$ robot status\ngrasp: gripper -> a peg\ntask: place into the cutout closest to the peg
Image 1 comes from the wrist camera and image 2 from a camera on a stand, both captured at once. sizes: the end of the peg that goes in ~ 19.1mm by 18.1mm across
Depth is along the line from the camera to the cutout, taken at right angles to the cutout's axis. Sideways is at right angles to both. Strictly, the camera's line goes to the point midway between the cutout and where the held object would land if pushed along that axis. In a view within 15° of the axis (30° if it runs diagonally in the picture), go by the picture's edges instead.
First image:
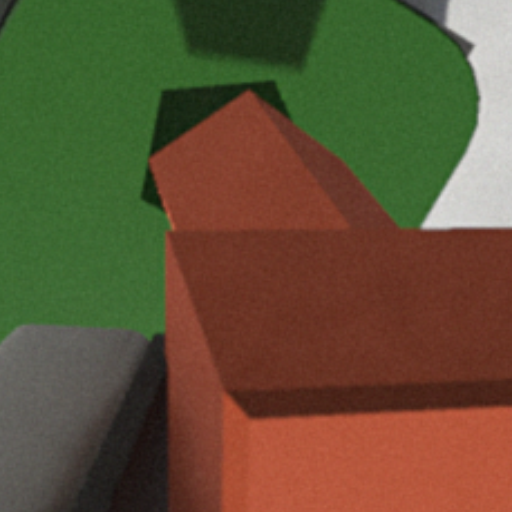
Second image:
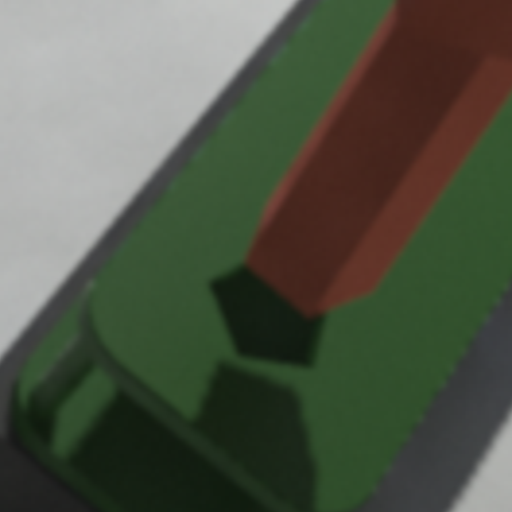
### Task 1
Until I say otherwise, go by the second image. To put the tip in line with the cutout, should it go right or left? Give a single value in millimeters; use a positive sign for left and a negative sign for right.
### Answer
-1.2
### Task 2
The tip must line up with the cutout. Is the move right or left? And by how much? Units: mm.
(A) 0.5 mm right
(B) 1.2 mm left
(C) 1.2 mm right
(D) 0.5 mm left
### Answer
C
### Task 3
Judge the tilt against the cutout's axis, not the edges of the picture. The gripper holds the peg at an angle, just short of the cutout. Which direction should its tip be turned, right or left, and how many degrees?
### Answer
Left, 6 degrees
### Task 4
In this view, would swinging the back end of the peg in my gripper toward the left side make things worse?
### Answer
Yes
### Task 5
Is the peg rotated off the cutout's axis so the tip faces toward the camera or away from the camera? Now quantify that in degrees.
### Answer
toward, 1 deg
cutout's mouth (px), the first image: (227, 161)
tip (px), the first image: (247, 190)
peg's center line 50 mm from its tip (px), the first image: (352, 374)
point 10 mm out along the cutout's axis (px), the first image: (234, 177)
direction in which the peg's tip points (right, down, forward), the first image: [-0.31, -0.35, 0.88]
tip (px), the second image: (308, 258)
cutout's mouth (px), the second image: (271, 311)
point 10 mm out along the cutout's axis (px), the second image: (302, 277)
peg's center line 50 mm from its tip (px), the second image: (459, 30)
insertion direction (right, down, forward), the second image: [-0.44, 0.53, 0.72]
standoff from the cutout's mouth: 13.7 mm
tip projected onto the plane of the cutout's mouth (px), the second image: (264, 306)
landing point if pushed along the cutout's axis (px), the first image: (237, 166)
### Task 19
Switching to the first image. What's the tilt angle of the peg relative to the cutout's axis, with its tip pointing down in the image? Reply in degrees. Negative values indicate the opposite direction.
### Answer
-5
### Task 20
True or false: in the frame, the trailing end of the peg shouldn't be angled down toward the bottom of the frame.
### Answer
True
